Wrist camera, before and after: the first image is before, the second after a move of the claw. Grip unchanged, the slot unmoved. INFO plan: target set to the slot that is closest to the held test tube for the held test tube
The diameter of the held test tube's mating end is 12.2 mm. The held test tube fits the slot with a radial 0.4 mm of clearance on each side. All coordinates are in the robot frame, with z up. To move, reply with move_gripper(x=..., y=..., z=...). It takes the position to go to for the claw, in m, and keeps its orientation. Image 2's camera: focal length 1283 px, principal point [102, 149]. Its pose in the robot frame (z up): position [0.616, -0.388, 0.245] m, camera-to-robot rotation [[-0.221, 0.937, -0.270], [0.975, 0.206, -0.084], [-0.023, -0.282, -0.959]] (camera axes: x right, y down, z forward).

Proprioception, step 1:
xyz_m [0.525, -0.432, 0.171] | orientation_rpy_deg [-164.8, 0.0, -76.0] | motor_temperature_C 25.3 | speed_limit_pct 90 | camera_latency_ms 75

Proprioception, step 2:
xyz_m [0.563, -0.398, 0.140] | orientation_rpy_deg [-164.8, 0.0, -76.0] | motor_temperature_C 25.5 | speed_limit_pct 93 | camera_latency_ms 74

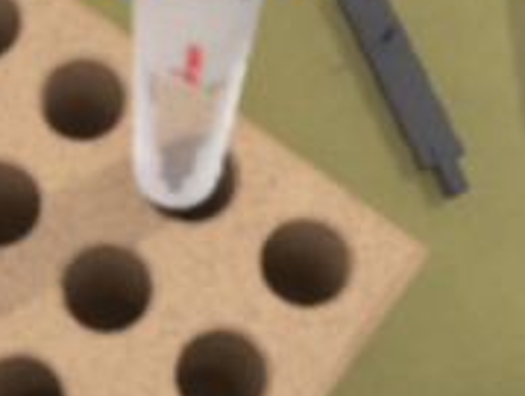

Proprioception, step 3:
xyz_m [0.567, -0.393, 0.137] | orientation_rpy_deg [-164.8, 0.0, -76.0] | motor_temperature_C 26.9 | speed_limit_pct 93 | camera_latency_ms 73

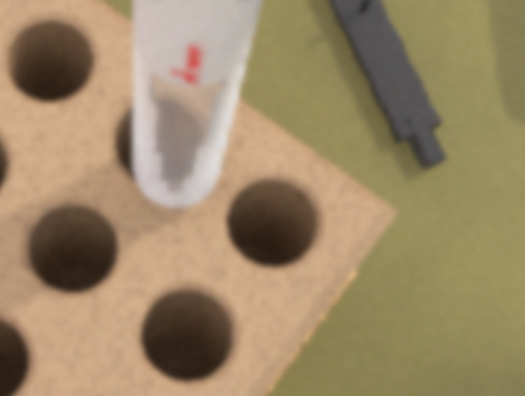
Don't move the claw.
move_gripper(x=0.567, y=-0.393, z=0.137)
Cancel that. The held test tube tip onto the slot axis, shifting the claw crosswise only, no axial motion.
move_gripper(x=0.563, y=-0.396, z=0.137)
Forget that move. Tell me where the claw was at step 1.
[0.525, -0.432, 0.171]
